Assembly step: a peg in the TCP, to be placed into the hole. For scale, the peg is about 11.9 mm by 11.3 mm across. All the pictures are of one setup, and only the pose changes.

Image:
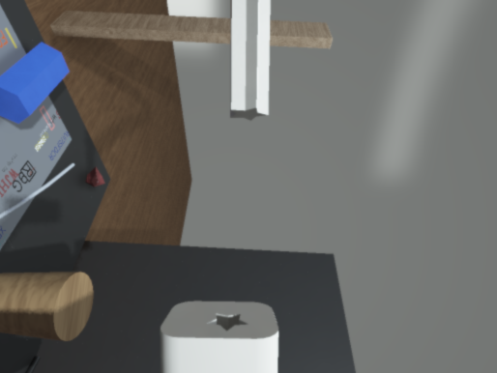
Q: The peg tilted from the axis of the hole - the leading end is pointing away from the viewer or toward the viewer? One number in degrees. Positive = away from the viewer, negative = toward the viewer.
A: 0
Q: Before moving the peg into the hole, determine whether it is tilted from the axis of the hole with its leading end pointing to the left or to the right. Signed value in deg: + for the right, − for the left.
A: 0
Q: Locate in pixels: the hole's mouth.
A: [227, 320]
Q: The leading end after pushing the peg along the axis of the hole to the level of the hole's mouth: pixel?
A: [245, 321]
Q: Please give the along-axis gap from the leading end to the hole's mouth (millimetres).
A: 64.5 mm

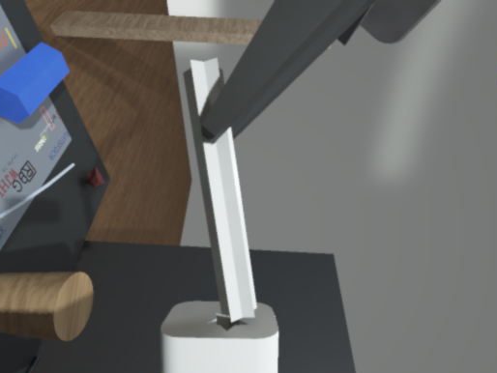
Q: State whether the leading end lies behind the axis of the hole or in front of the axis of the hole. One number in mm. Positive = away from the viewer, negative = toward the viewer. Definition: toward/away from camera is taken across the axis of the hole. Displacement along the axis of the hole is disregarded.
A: 0.1
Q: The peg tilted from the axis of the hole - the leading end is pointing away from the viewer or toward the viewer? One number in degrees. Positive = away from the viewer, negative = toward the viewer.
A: 1
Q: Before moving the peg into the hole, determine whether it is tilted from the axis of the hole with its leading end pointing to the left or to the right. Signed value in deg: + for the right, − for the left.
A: 9
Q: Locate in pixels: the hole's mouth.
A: [227, 320]
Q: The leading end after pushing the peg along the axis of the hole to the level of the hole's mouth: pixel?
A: [240, 320]
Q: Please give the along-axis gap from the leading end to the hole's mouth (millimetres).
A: 2.5 mm

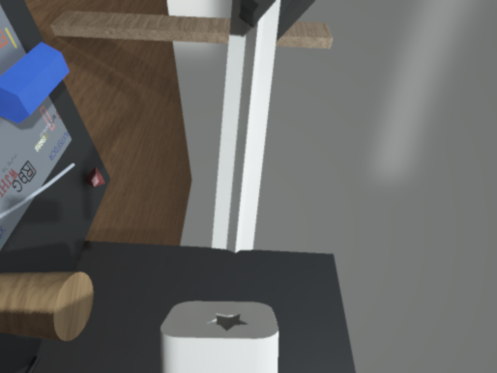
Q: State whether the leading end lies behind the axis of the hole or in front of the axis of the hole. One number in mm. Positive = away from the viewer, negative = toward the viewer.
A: -5.9
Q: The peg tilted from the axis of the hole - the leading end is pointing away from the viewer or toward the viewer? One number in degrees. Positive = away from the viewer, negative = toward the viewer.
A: 5
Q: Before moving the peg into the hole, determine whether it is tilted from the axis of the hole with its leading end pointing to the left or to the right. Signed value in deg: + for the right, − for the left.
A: -5
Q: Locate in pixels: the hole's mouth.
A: [227, 320]
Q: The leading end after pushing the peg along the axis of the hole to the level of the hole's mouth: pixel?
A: [230, 329]
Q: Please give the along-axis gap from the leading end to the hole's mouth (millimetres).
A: 25.2 mm

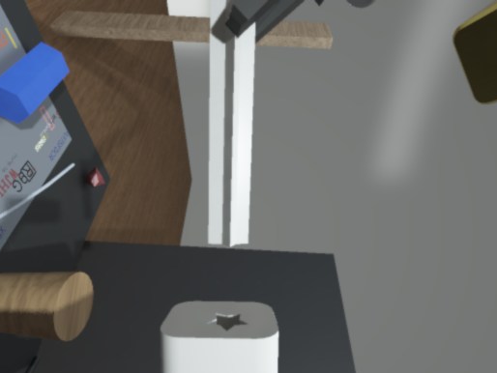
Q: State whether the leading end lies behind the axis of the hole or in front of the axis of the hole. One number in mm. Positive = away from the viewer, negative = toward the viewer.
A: -2.2
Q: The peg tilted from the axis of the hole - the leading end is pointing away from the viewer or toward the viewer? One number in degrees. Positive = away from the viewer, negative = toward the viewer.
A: 4
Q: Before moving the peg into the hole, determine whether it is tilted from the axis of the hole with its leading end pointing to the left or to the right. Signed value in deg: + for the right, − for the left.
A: -1
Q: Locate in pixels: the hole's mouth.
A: [227, 320]
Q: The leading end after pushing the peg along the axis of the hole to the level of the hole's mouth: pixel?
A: [227, 323]
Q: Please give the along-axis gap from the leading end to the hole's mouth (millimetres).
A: 26.1 mm

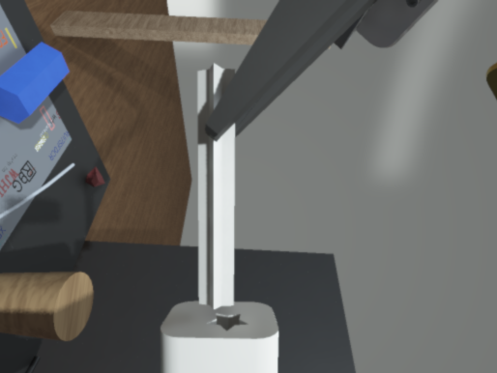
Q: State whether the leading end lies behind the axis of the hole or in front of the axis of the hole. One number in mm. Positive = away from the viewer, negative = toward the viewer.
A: 6.6
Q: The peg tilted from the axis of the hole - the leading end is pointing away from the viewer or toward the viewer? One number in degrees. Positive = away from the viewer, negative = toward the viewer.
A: 0
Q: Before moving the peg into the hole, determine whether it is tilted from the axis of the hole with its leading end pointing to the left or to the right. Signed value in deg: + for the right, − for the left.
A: 0
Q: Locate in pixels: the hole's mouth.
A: [227, 320]
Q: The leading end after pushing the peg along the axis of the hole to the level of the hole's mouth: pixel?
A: [217, 312]
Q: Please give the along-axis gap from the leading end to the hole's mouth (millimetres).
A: 3.7 mm
